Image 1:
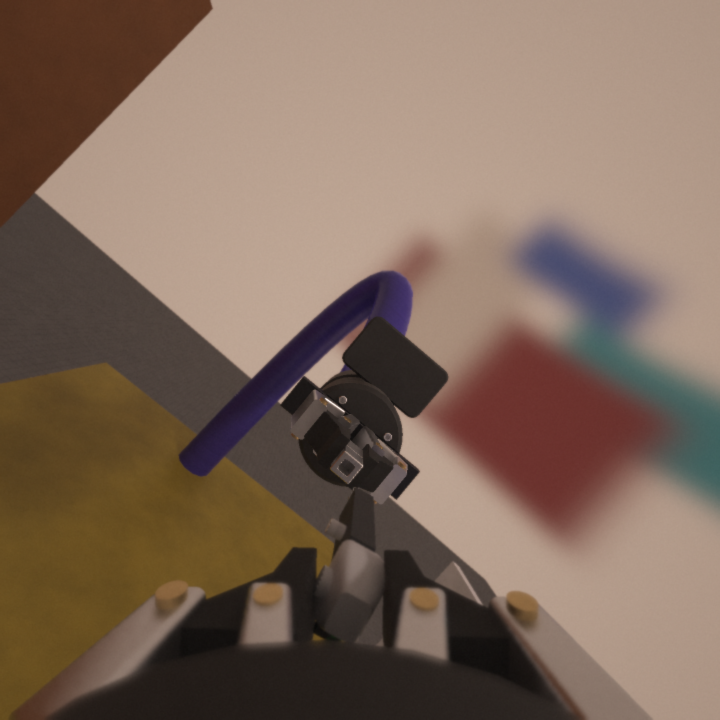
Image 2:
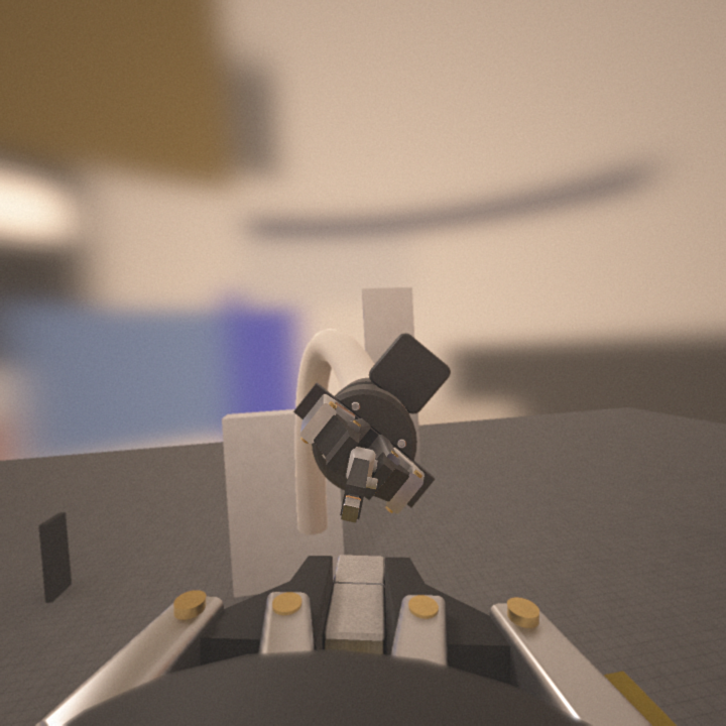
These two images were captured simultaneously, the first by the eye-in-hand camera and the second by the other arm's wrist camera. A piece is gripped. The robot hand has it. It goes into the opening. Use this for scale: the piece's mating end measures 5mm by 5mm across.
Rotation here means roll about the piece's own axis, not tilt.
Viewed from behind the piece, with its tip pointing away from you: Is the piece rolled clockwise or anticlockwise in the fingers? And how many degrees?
clockwise, 27°

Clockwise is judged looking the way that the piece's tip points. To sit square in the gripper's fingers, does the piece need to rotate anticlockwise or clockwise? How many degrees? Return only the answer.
anticlockwise, 27°
